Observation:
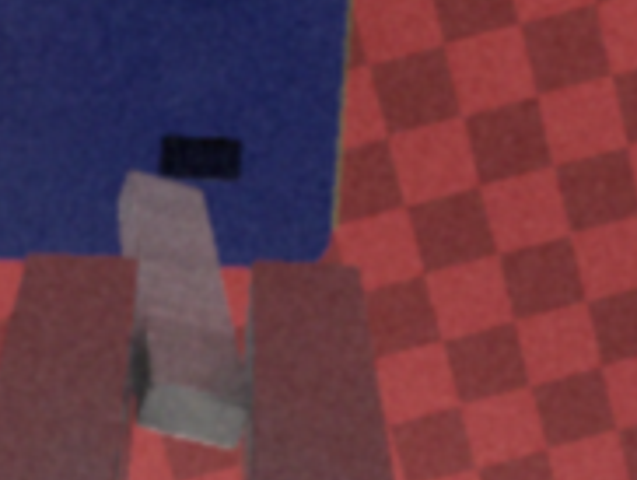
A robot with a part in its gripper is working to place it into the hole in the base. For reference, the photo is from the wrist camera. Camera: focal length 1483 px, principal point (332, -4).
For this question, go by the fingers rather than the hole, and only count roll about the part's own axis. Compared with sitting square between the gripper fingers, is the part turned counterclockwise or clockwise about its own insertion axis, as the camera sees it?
Clockwise
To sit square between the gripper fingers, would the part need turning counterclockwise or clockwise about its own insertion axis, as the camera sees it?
Counterclockwise
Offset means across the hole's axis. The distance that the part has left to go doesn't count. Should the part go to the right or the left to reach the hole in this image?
The right
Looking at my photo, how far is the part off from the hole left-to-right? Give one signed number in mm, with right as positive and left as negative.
-4 mm
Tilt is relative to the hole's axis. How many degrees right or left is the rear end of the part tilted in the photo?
6° right.
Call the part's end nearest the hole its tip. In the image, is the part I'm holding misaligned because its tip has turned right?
No
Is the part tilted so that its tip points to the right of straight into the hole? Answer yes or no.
no
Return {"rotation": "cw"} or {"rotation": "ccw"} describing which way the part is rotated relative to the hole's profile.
{"rotation": "cw"}
